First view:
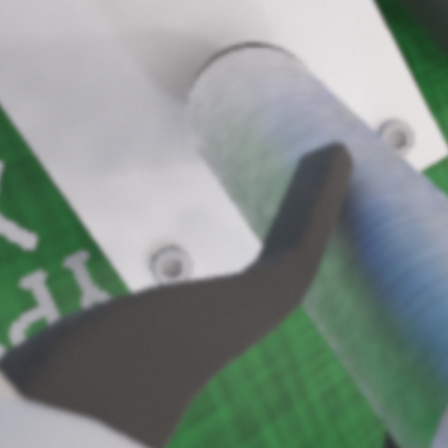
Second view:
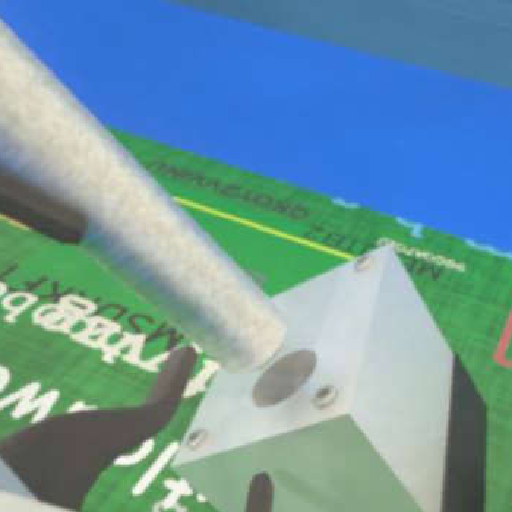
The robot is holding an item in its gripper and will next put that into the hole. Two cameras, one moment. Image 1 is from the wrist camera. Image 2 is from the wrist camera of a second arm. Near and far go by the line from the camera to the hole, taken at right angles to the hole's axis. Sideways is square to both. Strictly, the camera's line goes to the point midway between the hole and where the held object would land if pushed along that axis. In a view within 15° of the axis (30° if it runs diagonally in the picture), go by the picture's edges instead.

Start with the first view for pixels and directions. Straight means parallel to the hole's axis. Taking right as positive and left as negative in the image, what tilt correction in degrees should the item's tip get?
6°
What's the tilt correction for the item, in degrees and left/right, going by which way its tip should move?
6° right
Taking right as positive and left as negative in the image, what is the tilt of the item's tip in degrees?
-6°
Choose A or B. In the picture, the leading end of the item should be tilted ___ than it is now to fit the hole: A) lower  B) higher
A
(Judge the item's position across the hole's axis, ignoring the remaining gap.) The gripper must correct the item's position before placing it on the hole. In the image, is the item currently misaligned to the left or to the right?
To the left
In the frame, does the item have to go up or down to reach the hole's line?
It has to go down in the frame.
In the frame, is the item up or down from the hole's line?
It's up from the line in the frame.
